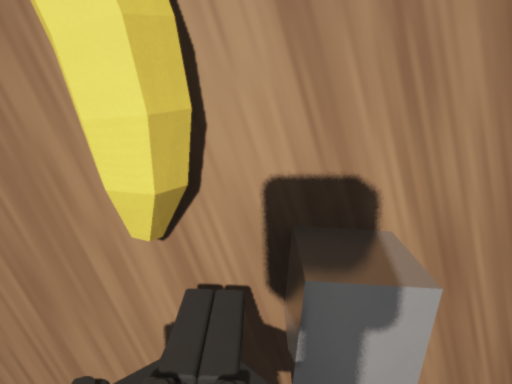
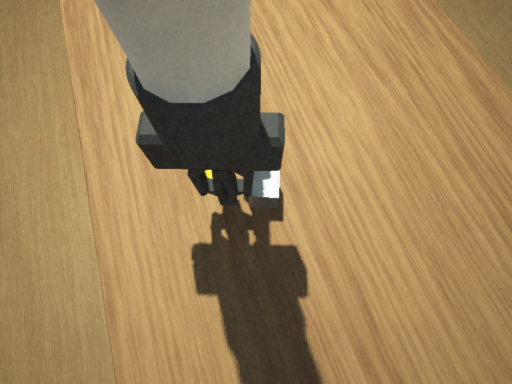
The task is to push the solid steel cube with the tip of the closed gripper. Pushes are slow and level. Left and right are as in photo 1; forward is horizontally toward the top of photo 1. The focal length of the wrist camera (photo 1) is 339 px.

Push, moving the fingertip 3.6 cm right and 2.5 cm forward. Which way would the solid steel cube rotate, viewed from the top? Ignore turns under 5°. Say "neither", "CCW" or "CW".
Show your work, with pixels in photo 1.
The push goes from [215, 310] to [337, 240].
In photo 1, it goes mostly right.
The center of mass is at [347, 301]. Projected to the push's height, it's at [342, 289].
The push's line passes above the center of mass.
Pushing right, above the center of mass, turns it clockwise.
Answer: CW

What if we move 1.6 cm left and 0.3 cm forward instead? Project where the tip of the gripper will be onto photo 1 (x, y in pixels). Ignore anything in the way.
[164, 301]
